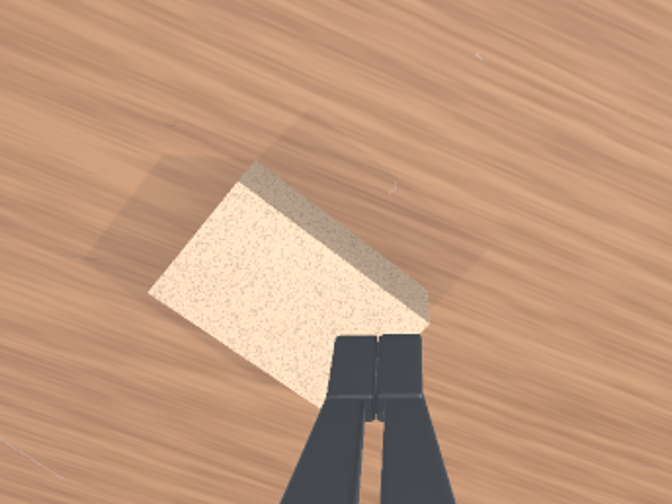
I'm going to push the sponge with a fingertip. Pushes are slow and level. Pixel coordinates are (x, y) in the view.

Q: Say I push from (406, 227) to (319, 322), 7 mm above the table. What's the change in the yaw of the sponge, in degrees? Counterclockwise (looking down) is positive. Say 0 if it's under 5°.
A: -37
